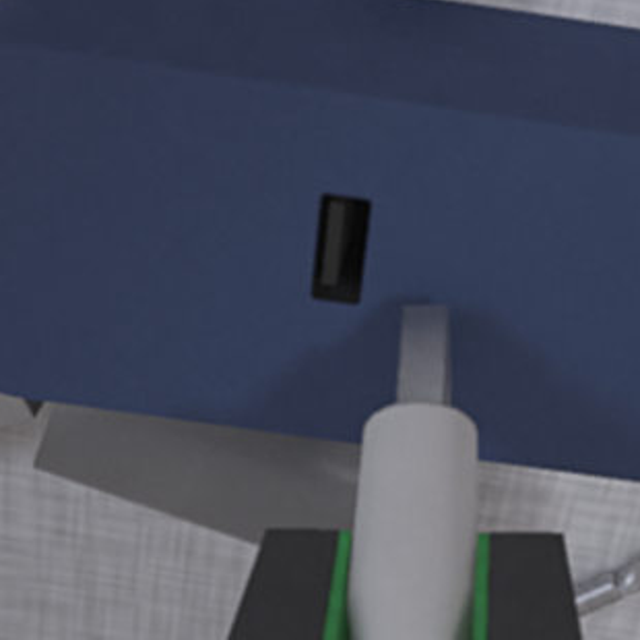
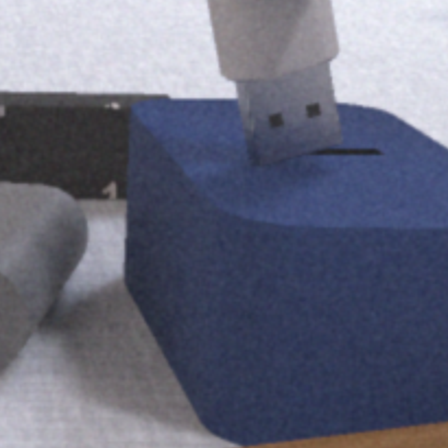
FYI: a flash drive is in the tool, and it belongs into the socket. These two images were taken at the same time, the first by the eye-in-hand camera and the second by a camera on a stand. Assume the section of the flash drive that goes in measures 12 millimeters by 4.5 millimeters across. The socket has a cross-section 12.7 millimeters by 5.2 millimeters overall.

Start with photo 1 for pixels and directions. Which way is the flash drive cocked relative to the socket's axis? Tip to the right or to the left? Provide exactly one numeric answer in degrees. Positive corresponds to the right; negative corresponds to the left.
-5

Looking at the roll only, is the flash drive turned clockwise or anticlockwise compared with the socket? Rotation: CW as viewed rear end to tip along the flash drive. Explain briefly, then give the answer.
Across its tip, its midline runs from (405, 342) to (449, 342)
Matched to the socket, that would run from (405, 340) to (449, 344)
So it's rolled about 8° anticlockwise
Answer: Anticlockwise

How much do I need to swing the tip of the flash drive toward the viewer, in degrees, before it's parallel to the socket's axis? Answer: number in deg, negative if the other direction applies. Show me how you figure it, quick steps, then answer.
If it were straight, the flash drive would be seen about 39° from end-on
It's seen about 53° from end-on
Its rear end leans 53 - 39 = 14° away from the viewer, so its tip points toward the viewer
Answer: -14

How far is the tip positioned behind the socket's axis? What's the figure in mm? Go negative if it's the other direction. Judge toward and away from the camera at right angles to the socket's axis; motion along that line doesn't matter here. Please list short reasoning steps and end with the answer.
Photo 1: tip at (427, 342), socket at (340, 250)
Photo 2: tip at (295, 152), socket at (337, 151)
Let g be the gap along the axis, d the offset away from photo 1's camera, and s the offset to the right in photo 1
s ≈ 10.3 mm
In photo 1 it looks 6.6 mm out along the axis: 0.57 g + 0.82 d - 0.06 s = 6.6
In photo 2 it looks -0.4 mm out along the axis: 0.98 g - 0.03 d - 0.18 s = -0.4
Solving: g = 1.7 mm, d = 7.6 mm
Answer: +7.6
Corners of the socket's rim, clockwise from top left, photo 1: (320, 191), (373, 199), (360, 306), (309, 299)
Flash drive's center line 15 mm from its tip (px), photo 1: (420, 480)
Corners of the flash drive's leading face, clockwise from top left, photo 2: (248, 160), (331, 137), (343, 144), (259, 168)
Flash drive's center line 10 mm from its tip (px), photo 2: (283, 80)
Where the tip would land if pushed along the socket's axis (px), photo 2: (295, 164)
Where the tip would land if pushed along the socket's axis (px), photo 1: (429, 332)
